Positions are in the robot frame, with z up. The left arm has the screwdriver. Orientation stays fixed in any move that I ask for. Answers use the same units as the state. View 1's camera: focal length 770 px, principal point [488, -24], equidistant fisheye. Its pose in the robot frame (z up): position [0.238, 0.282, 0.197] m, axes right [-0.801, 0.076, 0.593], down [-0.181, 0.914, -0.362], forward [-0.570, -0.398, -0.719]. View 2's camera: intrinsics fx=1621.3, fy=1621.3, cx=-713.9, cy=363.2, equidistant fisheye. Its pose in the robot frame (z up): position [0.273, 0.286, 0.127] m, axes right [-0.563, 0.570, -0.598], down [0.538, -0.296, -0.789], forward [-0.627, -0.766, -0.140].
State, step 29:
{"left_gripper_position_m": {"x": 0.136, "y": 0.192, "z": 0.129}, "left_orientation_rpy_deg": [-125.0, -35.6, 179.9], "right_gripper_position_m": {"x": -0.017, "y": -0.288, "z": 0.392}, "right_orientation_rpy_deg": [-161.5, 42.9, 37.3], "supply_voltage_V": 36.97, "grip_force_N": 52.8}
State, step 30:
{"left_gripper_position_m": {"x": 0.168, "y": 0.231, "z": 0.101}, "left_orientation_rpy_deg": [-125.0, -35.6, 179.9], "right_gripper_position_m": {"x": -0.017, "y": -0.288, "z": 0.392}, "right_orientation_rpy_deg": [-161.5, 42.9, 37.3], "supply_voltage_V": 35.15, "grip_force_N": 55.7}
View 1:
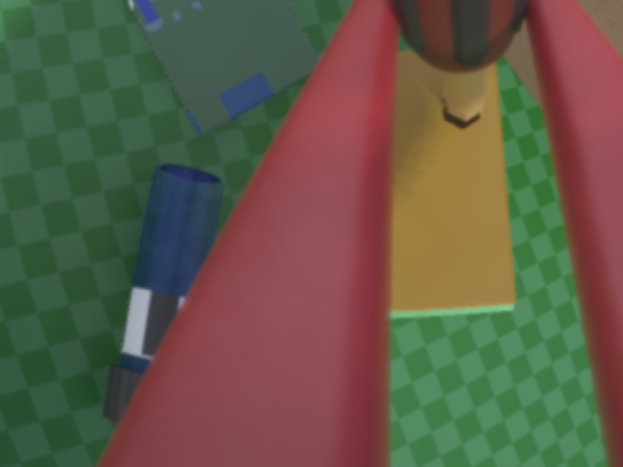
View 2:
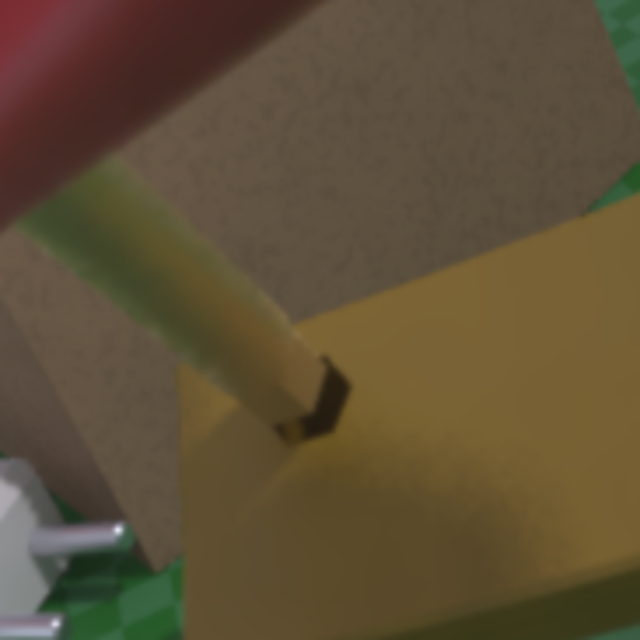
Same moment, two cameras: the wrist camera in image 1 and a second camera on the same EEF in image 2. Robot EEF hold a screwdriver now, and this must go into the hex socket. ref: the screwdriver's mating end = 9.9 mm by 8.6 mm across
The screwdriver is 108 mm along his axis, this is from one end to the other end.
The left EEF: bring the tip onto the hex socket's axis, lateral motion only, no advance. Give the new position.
{"x": 0.168, "y": 0.232, "z": 0.101}
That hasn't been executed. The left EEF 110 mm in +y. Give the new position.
{"x": 0.168, "y": 0.341, "z": 0.101}
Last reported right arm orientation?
[-161.5, 42.9, 37.3]
